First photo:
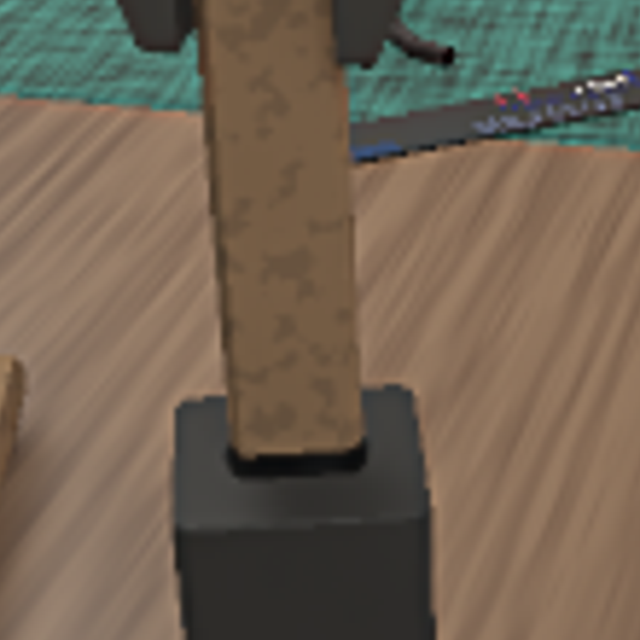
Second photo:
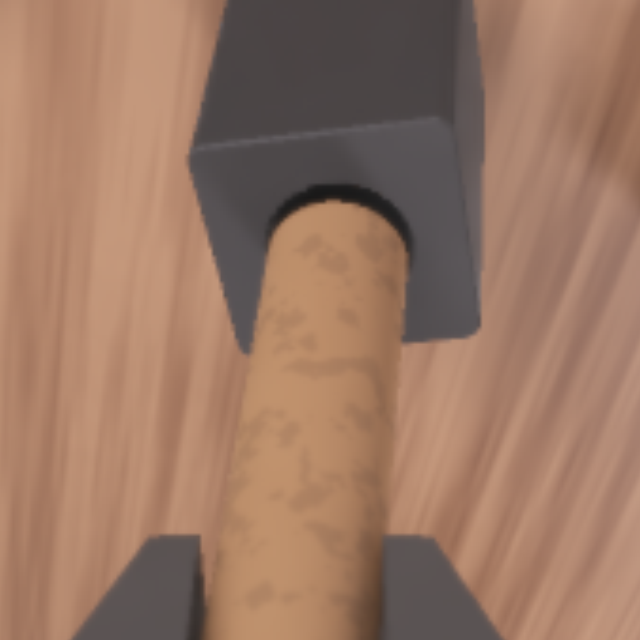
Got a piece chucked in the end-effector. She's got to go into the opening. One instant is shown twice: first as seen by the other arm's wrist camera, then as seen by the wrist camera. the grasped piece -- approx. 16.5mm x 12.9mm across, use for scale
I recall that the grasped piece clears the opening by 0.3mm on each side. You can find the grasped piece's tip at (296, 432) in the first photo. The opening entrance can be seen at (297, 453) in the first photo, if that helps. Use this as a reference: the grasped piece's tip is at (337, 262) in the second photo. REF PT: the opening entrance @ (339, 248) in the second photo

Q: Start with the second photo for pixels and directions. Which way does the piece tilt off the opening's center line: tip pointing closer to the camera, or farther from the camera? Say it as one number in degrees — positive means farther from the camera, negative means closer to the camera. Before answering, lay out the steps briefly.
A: Tip at (337, 262)
50 mm back along its center line: (300, 565)
If it were straight, that would be at (301, 566)
The difference has a component of 1.8 px closer to the camera
At about 7.04 px/mm, that's 1.8 / 7.04 = 0.3 mm
Its back end leans asin(0.3 / 50) = 0° that way
Answer: 0
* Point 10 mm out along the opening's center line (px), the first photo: (293, 383)
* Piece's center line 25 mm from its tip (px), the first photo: (284, 250)
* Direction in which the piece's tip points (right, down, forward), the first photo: [0.05, 0.86, 0.51]
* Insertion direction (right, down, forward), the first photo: [0.05, 0.86, 0.51]
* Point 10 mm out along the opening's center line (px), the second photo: (333, 299)
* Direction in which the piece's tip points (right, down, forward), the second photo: [0.07, -0.74, 0.66]
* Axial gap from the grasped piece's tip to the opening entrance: 2.9 mm
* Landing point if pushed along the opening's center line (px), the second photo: (339, 247)
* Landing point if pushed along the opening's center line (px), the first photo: (297, 452)
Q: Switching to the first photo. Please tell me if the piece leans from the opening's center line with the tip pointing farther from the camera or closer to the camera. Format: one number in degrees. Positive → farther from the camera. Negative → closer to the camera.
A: 0
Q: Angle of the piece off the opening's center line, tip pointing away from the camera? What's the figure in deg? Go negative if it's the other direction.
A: 0
